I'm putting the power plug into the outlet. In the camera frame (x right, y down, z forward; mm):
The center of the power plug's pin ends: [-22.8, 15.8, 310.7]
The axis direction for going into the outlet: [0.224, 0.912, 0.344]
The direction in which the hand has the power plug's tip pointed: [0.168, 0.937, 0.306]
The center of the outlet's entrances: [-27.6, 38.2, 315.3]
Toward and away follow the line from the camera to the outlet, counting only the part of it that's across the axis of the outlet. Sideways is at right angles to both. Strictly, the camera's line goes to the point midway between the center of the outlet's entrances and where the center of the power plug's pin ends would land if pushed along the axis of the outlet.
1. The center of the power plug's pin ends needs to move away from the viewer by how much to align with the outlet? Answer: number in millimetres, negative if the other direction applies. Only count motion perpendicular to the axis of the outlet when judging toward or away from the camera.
-2
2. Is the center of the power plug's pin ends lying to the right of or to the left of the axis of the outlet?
right
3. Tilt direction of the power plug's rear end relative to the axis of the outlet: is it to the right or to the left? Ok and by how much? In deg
right, 4 degrees
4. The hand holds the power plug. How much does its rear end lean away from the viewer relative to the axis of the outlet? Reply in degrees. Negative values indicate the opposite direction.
2
